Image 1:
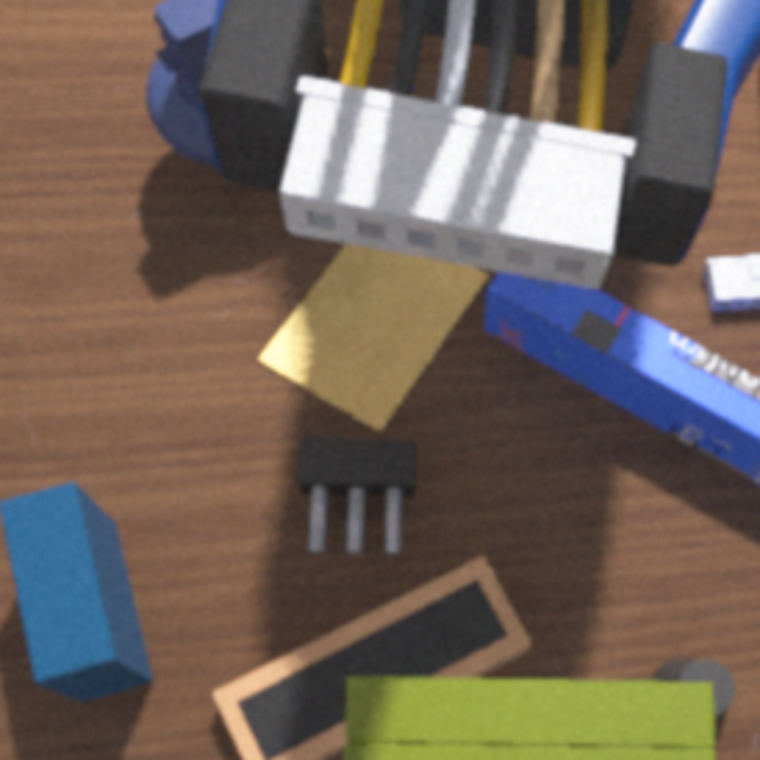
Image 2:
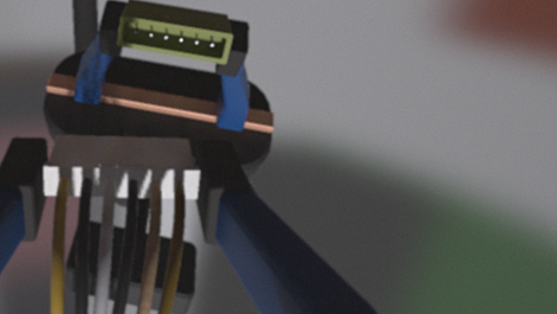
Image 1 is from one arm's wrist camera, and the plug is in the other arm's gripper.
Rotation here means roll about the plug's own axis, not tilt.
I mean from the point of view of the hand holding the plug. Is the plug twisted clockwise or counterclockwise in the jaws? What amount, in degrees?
Clockwise, 1°
